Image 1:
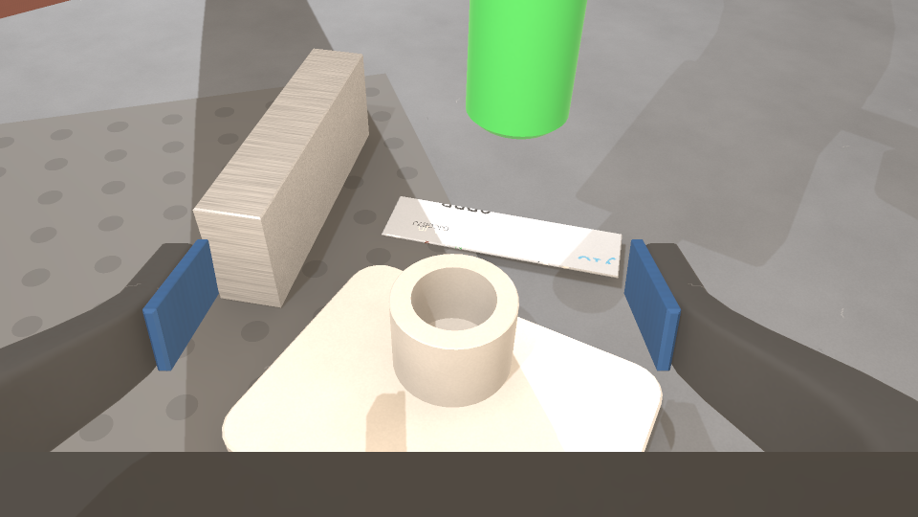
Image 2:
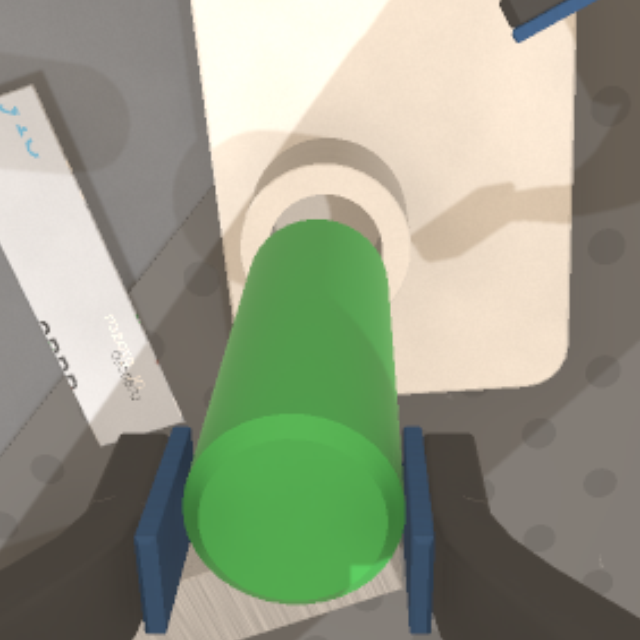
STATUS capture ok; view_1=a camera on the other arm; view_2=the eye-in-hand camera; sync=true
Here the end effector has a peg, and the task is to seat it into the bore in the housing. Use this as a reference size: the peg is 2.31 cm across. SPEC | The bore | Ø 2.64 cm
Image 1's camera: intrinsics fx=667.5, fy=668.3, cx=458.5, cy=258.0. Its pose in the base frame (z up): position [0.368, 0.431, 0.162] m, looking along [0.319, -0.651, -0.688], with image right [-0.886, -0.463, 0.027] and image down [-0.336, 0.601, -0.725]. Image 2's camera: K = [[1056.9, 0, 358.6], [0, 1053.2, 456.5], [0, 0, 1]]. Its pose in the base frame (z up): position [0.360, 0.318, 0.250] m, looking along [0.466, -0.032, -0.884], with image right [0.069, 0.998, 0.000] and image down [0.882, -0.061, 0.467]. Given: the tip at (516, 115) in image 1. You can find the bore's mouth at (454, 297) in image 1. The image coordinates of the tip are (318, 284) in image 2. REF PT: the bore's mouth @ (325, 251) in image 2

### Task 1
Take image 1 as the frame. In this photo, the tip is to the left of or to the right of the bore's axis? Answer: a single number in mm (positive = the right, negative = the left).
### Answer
13.1
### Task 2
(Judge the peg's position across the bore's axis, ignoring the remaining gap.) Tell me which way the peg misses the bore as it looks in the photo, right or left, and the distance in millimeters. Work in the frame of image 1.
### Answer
Right, 13.1 millimeters
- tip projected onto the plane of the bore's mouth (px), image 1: (496, 320)
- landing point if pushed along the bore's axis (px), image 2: (329, 184)
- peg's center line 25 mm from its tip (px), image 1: (527, 5)
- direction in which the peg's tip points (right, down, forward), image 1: [-0.03, 0.72, 0.69]
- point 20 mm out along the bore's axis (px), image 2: (322, 278)
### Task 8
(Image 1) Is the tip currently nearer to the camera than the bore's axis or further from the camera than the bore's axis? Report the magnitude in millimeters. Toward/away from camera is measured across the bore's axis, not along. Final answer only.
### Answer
nearer, 8.1 mm
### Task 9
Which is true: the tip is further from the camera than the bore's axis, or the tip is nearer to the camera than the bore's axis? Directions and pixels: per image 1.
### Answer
nearer
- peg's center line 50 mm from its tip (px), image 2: (304, 414)
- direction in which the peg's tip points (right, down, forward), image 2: [0.00, -0.47, 0.88]
